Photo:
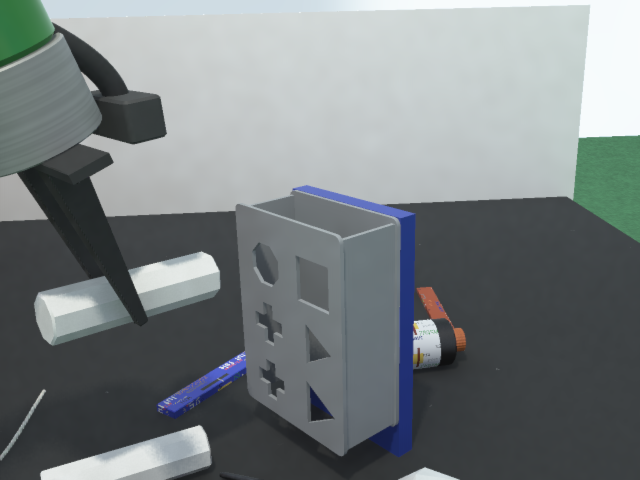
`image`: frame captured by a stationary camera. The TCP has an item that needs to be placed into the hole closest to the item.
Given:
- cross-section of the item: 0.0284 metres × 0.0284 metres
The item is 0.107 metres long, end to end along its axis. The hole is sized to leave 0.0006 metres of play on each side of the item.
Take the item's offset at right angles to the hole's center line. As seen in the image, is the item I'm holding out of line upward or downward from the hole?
upward

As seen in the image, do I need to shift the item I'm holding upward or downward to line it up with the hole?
downward

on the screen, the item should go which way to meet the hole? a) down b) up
a

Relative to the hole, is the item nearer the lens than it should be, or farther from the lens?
Farther
